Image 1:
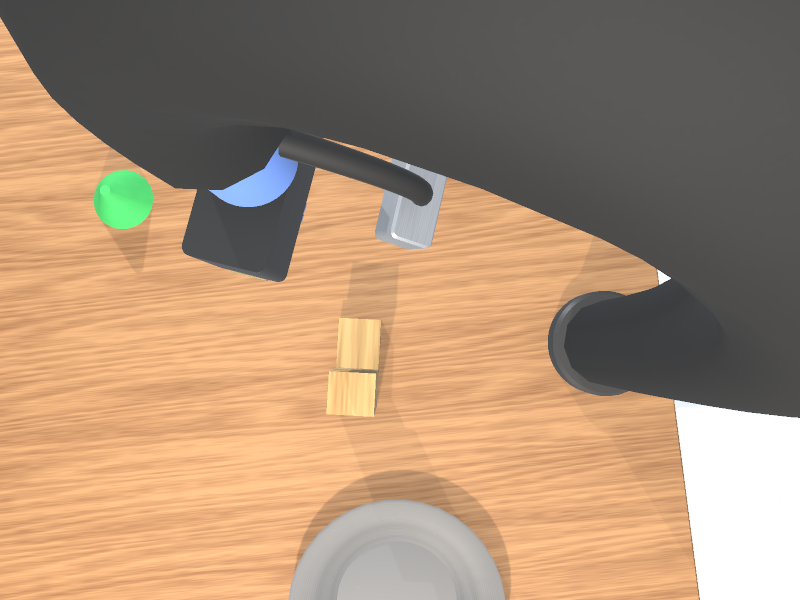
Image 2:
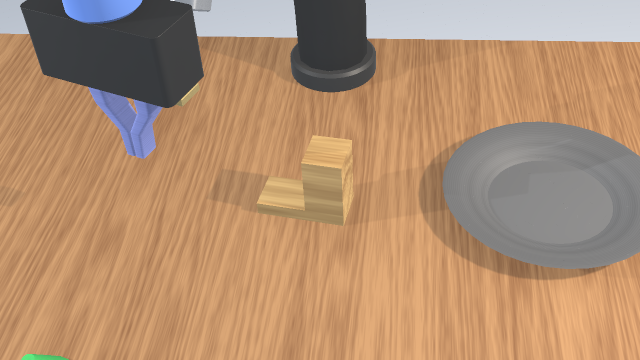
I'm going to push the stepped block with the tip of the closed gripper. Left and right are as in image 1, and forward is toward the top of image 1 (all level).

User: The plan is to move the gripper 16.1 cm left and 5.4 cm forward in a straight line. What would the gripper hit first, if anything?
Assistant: Nothing
